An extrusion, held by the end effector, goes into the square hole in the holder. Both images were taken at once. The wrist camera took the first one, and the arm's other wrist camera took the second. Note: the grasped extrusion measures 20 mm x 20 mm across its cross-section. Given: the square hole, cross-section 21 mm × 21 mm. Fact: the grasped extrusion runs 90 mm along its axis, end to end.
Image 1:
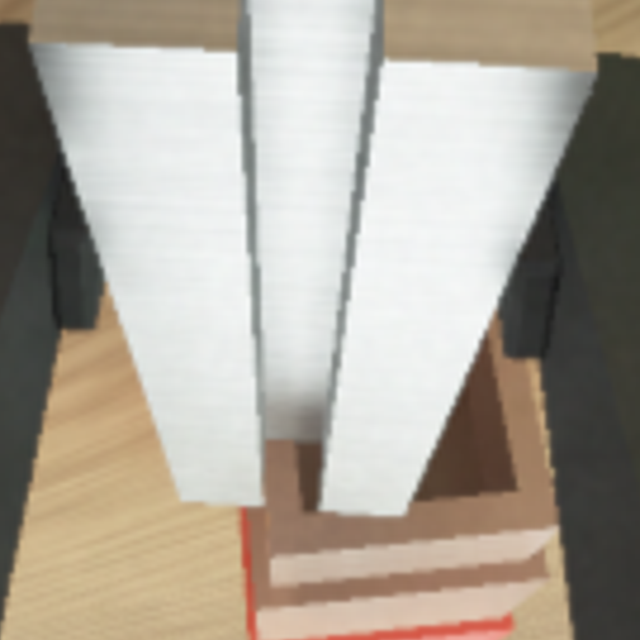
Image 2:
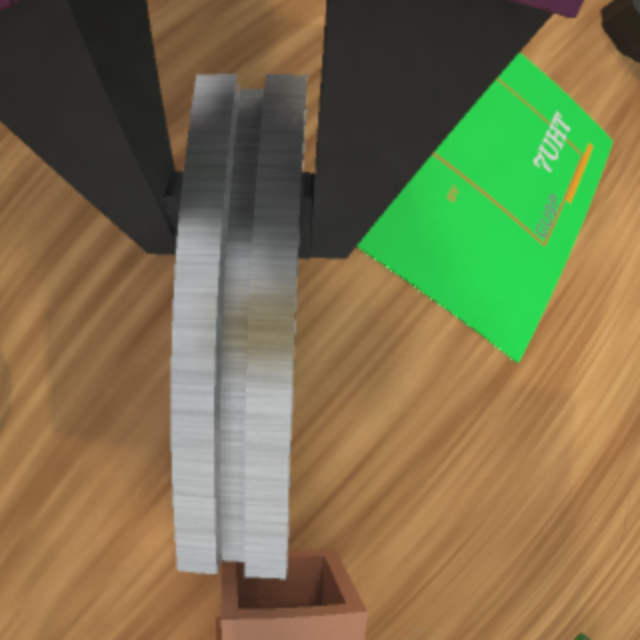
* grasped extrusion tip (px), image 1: (296, 389)
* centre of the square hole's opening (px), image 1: (393, 385)
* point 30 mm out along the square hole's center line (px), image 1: (418, 293)
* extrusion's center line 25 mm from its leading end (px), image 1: (299, 311)
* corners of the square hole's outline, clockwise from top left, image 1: (279, 288), (475, 269), (518, 491), (301, 514)
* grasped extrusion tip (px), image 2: (237, 550)
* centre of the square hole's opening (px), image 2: (286, 580)
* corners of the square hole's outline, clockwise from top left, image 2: (235, 558), (324, 555), (346, 603), (238, 609)
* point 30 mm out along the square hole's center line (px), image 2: (289, 446)
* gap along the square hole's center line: 8.3 mm
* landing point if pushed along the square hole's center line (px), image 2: (238, 585)
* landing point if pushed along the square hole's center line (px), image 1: (295, 410)

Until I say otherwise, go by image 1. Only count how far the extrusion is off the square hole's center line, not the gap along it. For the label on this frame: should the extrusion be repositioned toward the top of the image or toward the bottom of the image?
Top

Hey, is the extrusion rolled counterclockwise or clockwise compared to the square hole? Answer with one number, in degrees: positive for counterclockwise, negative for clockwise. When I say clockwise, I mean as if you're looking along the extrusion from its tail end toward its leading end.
-9

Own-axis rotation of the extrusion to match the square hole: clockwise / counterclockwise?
counterclockwise

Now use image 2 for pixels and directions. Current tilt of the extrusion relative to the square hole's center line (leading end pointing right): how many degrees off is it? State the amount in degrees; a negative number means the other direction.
0
